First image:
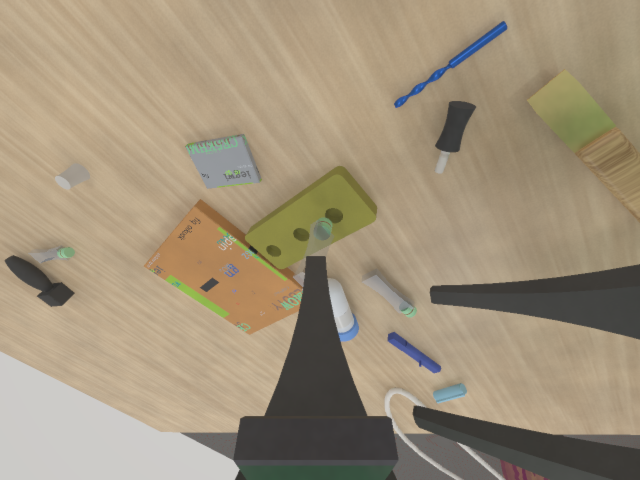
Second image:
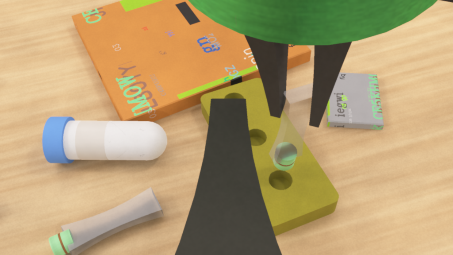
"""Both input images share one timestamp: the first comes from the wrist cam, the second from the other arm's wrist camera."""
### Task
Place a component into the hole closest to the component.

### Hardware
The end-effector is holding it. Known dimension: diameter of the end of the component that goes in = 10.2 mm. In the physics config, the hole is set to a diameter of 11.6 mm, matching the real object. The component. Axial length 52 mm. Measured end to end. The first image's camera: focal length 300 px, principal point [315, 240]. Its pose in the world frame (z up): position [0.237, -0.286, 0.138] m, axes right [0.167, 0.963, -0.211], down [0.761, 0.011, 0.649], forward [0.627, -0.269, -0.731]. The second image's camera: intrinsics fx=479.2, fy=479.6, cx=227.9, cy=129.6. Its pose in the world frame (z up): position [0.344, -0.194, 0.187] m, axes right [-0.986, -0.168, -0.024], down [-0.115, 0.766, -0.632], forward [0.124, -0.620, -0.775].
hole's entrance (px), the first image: [333, 215]
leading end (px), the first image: [324, 224]
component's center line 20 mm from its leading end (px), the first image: [319, 243]
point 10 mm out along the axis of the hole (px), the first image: [331, 225]
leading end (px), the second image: [283, 162]
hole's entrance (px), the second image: [280, 179]
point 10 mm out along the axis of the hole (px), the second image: [281, 168]
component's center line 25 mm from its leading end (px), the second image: [291, 132]
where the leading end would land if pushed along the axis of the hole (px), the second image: [282, 172]
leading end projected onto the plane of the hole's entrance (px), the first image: [327, 215]

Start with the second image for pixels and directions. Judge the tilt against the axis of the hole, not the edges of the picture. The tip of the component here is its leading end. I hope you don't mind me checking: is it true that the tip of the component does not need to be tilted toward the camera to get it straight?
No

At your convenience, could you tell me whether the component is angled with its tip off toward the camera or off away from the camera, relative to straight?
Away

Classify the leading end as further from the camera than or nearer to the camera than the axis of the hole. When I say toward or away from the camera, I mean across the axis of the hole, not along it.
further

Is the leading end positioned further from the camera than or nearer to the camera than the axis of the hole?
further

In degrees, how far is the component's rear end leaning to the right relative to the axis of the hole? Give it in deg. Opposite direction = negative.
+5

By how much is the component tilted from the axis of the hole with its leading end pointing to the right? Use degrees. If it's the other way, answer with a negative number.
-5

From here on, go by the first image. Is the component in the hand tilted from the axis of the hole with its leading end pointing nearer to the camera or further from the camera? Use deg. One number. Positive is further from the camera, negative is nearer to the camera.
+6

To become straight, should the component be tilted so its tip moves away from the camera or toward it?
It should be tilted so its tip moves toward the camera.

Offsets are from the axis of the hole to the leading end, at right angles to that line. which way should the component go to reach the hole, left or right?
right

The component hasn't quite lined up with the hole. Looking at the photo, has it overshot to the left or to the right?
It has overshot to the left.
